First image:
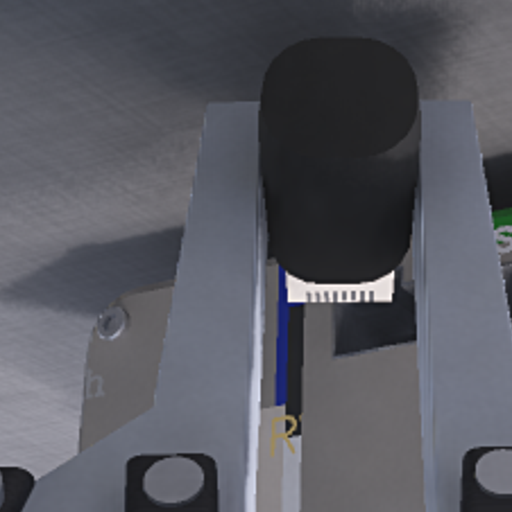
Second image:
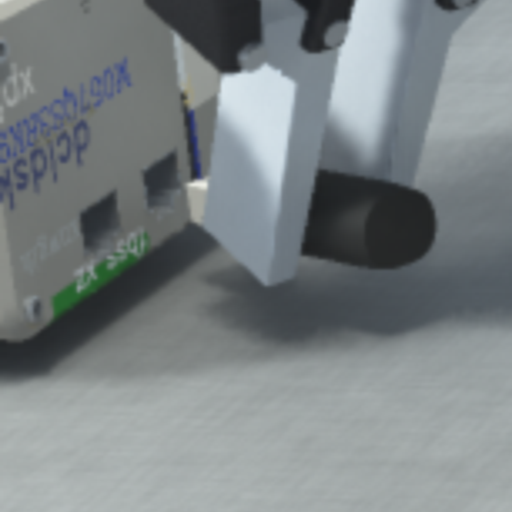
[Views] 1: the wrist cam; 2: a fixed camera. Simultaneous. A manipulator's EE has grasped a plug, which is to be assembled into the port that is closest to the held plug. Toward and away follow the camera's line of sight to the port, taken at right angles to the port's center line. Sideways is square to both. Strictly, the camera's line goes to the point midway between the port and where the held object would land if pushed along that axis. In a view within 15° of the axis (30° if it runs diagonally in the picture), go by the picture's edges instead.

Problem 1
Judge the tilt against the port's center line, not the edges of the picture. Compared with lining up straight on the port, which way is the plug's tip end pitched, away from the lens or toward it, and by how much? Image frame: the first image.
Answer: Away from the lens, 24°

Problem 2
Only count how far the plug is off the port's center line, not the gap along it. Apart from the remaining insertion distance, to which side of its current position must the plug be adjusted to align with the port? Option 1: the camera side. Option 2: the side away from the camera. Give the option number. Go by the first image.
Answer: 1

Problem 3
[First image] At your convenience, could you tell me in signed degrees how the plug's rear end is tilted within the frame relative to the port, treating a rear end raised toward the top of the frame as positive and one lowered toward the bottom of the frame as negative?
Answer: +15°

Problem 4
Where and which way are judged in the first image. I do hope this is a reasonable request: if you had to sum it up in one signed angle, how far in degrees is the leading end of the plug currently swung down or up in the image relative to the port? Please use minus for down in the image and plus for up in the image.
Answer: -15°

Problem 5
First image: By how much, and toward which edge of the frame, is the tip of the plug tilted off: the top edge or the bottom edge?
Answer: 15° toward the bottom edge

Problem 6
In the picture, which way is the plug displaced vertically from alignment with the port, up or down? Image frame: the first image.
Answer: Up

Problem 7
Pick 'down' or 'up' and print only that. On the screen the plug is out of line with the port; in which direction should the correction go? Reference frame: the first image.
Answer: down

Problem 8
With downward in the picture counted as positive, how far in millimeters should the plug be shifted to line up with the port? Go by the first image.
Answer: +1.6 mm
